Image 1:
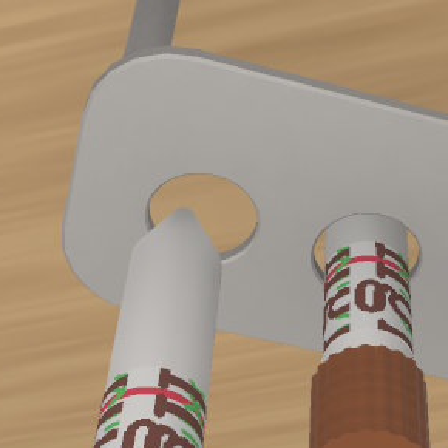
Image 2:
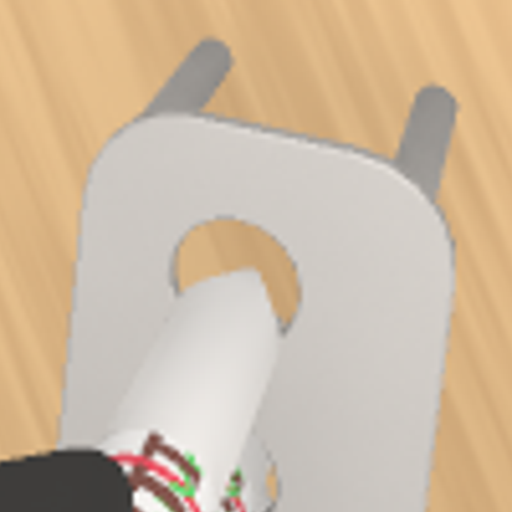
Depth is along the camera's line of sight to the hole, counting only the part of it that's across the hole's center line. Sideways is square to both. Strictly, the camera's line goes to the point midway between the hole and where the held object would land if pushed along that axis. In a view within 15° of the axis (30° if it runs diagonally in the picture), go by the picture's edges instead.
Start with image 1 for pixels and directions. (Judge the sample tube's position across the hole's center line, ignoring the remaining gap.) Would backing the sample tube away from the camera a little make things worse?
No
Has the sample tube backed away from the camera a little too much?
No
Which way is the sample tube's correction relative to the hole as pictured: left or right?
Right
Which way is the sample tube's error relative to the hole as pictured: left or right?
Left
